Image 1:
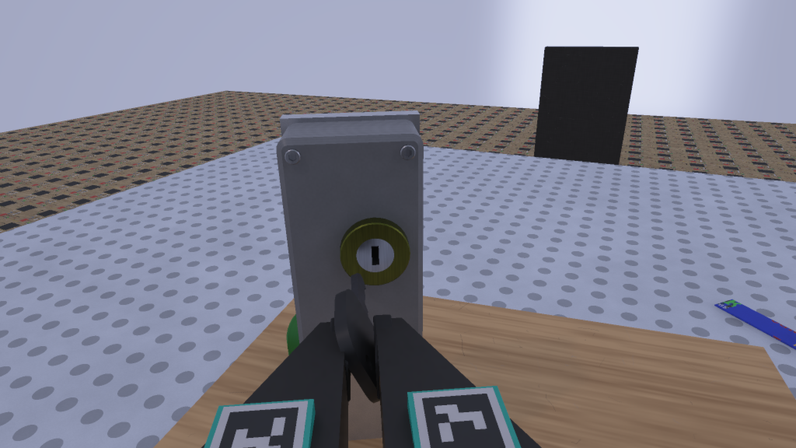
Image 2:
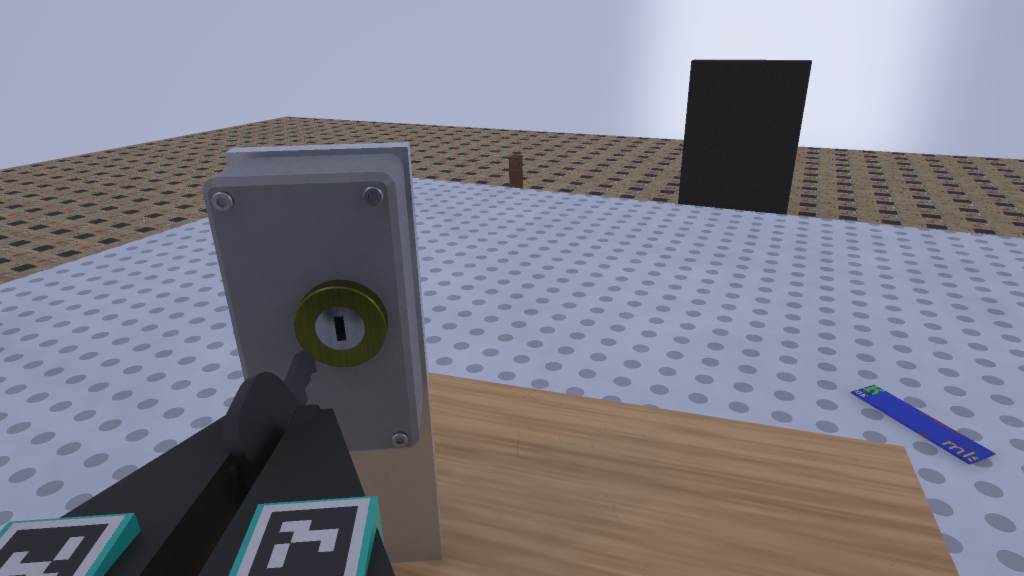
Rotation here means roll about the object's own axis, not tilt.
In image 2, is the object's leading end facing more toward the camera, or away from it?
Away

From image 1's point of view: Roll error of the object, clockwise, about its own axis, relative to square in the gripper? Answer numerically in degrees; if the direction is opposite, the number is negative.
-22

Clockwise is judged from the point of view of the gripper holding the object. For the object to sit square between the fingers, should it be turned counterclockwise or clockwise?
Clockwise

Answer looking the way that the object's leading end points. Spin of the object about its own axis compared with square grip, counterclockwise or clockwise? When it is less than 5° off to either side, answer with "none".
Counterclockwise

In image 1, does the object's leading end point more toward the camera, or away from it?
Away

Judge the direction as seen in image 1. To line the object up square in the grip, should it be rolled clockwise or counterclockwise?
Clockwise
